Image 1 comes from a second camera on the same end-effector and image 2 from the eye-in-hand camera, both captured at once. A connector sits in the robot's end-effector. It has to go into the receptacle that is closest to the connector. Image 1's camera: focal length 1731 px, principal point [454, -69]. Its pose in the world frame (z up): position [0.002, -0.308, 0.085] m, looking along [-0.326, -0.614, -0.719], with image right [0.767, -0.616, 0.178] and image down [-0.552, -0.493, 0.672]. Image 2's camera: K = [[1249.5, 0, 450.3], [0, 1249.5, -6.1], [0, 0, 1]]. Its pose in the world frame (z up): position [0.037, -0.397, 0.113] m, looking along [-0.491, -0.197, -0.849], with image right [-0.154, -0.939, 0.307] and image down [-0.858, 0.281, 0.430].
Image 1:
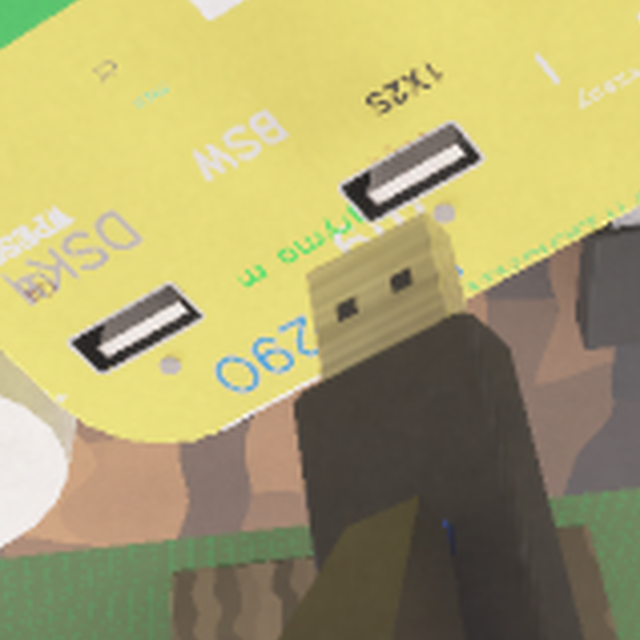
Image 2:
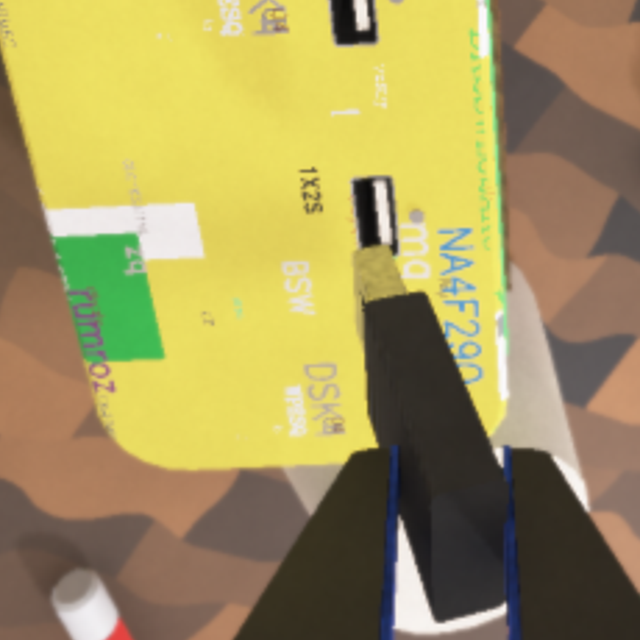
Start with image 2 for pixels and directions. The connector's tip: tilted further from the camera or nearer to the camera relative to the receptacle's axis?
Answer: further

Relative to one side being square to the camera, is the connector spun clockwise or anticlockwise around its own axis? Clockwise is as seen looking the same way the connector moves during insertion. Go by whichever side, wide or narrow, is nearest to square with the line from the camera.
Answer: clockwise

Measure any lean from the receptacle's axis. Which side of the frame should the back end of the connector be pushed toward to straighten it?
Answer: Left

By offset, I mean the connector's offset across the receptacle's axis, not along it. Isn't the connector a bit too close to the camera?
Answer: No

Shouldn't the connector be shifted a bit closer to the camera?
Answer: Yes
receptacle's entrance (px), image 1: [410, 173]
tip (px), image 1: [377, 253]
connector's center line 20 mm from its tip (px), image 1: [417, 459]
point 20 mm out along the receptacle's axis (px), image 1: [406, 324]
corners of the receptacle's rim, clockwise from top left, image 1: [338, 187], [452, 122], [483, 159], [370, 222]
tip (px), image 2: [371, 286]
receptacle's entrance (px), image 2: [375, 217]
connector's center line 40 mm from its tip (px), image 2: [469, 550]
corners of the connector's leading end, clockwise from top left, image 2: [351, 249], [388, 242], [391, 322], [355, 329]
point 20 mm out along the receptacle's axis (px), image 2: [366, 329]
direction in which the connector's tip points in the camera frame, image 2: [-0.28, -0.41, 0.87]
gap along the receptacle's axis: 9 mm
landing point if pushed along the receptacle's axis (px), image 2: [375, 236]
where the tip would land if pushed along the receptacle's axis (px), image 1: [381, 186]

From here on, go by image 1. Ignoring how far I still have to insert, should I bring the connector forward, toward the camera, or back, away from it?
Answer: I should bring it forward.

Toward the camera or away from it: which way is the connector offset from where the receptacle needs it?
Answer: Away
